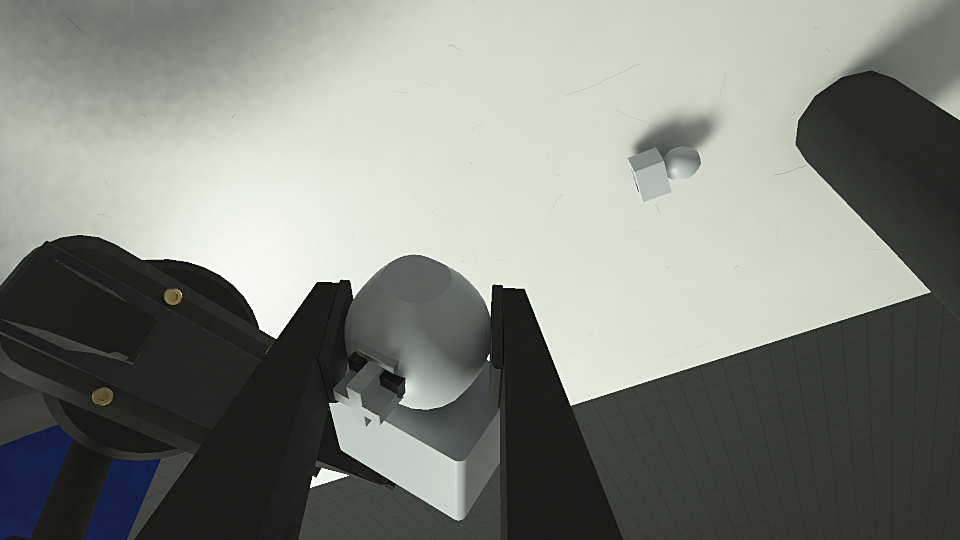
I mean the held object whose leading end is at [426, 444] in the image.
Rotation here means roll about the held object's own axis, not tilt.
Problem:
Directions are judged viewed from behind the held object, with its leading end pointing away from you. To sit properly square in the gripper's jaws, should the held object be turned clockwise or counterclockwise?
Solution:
Counterclockwise
